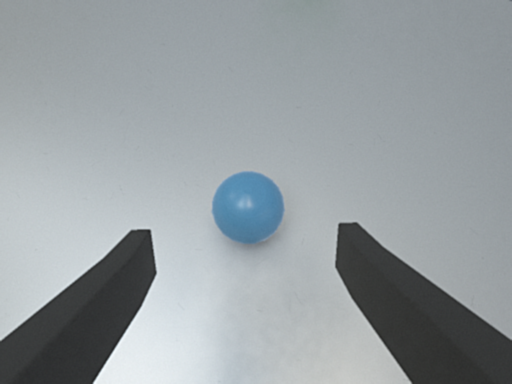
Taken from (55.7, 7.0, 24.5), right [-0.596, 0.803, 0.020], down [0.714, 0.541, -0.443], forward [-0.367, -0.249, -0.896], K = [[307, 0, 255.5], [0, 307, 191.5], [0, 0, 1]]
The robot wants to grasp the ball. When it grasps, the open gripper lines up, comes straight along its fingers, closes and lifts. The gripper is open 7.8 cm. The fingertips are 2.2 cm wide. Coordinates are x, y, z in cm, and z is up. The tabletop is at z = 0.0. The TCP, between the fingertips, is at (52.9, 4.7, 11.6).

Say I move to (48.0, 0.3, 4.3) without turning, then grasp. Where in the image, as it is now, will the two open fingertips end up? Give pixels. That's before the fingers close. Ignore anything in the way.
(186, 191) and (292, 188)

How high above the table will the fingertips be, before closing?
4.3 cm

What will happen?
It's held firmly, and lifts cleanly.
